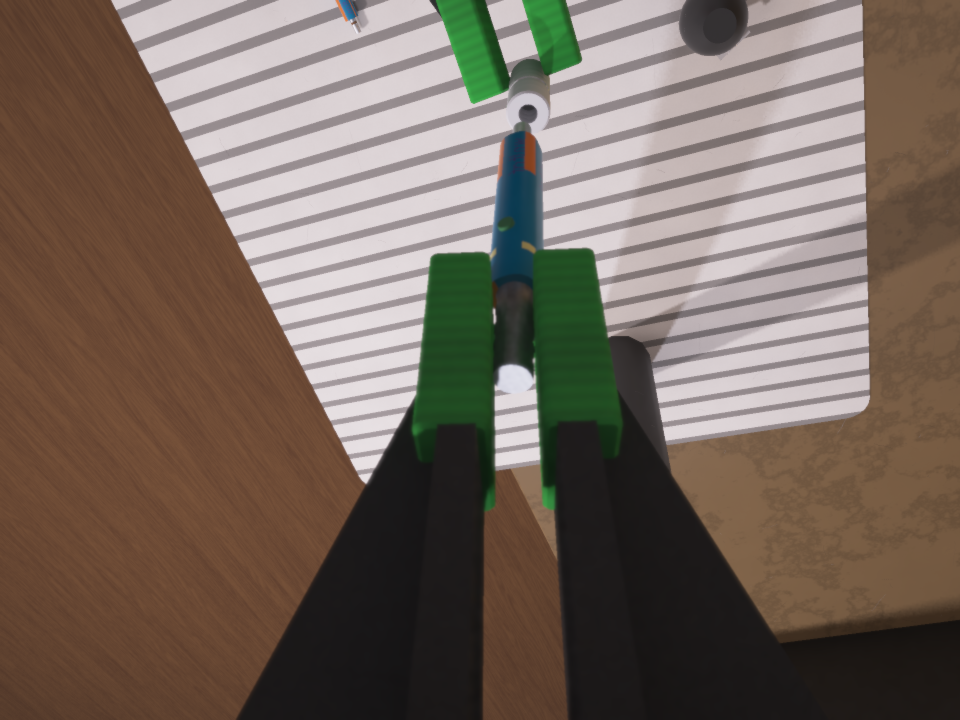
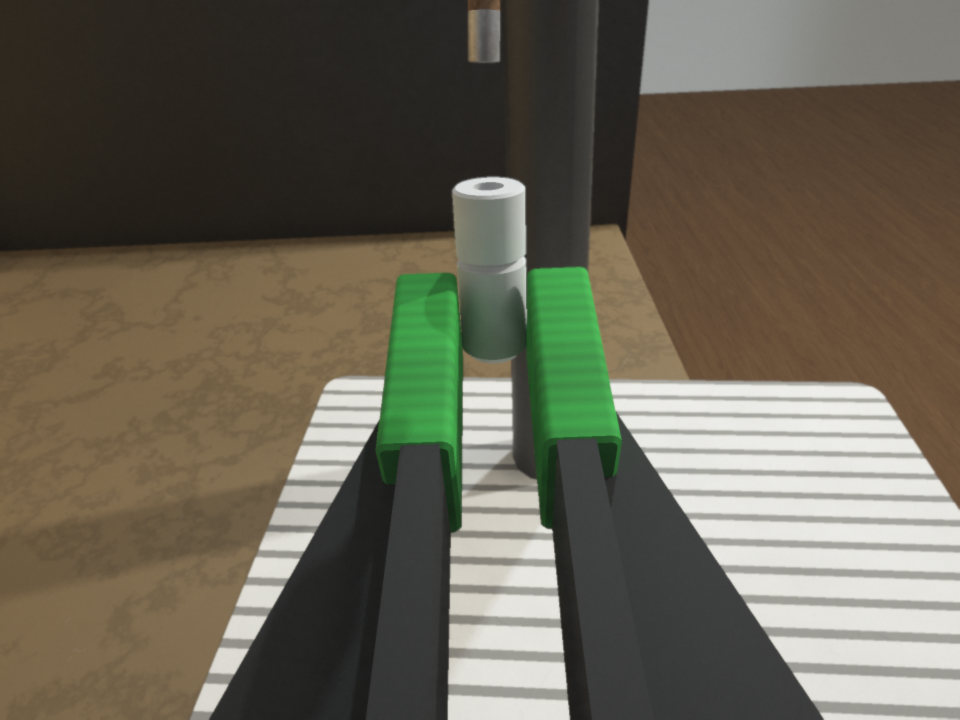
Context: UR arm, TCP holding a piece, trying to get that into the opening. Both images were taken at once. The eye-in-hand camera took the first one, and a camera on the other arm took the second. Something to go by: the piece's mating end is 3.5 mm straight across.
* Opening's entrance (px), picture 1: (528, 114)
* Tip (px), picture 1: (522, 129)
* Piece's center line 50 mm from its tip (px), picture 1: (515, 310)
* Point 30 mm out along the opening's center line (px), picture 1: (524, 174)
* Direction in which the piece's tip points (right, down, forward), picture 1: [0.06, -0.73, 0.68]
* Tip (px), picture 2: (484, 61)
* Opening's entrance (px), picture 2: (488, 186)
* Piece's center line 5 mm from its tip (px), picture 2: (484, 12)
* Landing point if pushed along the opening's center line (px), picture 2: (489, 191)
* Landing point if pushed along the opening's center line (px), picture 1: (523, 103)

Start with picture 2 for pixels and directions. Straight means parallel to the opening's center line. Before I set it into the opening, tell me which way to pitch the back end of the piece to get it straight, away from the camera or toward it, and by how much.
Toward the camera by 8°

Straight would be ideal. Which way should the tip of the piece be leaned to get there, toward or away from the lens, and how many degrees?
Away from the lens, 8°

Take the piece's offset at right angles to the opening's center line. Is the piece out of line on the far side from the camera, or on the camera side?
On the camera side, 2.4 mm.

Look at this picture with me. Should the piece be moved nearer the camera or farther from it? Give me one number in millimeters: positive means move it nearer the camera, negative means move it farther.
-2.4 mm

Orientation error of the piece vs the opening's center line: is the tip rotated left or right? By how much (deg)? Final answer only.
Left, 2 degrees

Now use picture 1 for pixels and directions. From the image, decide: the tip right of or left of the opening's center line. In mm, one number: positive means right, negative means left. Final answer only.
-1.0
